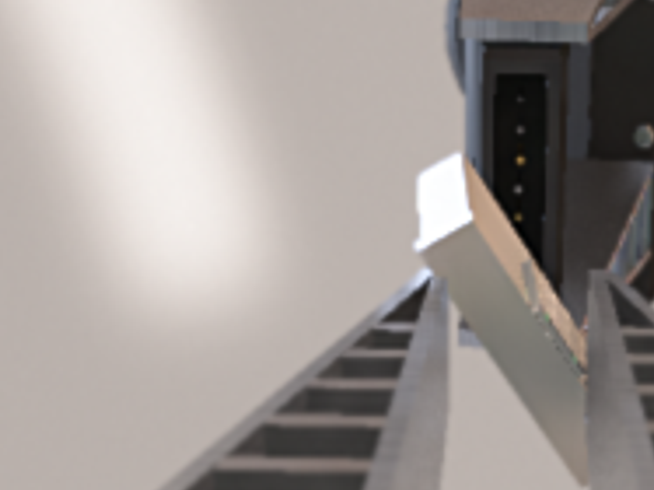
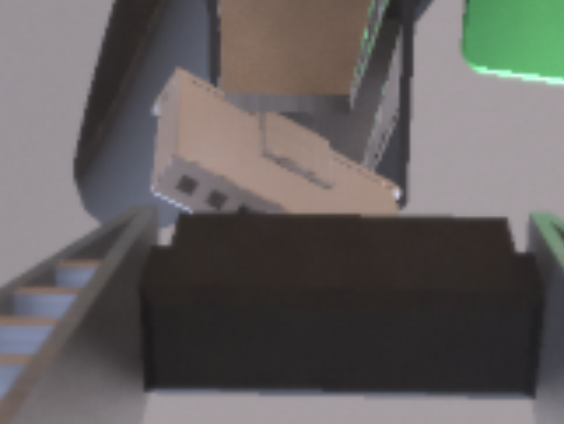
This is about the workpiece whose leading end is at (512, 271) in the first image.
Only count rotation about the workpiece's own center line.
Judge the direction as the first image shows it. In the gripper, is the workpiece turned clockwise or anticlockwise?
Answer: Anticlockwise
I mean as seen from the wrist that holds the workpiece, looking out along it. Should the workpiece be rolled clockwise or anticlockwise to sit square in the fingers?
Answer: Clockwise
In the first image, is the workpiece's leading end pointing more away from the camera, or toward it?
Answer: Away
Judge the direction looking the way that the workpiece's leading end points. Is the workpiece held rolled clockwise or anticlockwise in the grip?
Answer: Anticlockwise
